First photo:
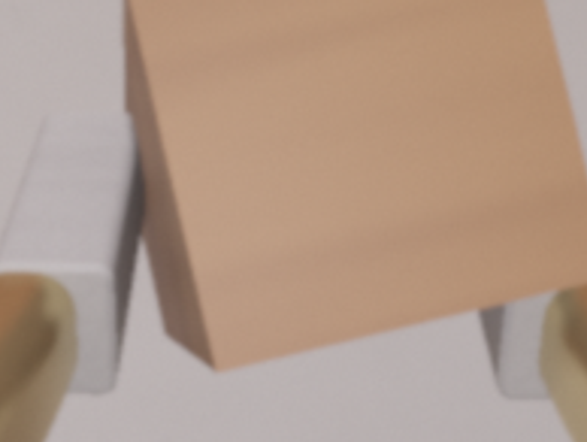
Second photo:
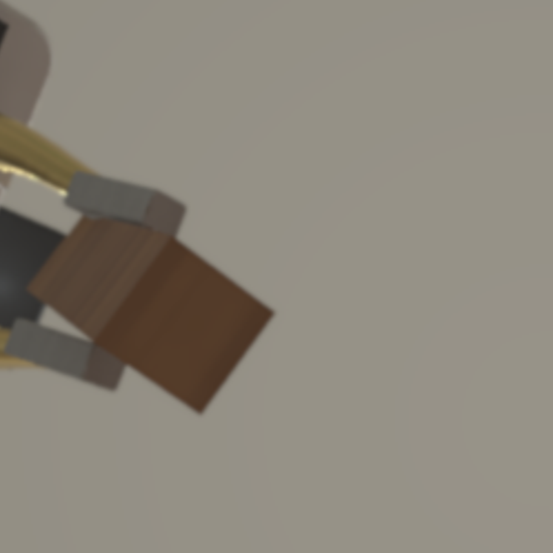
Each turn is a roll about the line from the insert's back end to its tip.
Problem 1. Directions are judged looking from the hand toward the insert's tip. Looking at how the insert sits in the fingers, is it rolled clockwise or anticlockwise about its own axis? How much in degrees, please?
14° anticlockwise

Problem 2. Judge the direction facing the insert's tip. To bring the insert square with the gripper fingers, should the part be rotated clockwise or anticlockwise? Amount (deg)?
14° anticlockwise

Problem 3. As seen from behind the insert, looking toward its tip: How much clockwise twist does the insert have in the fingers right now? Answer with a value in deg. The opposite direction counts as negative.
-14

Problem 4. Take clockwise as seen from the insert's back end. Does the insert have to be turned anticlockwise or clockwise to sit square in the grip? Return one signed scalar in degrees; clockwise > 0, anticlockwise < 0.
14
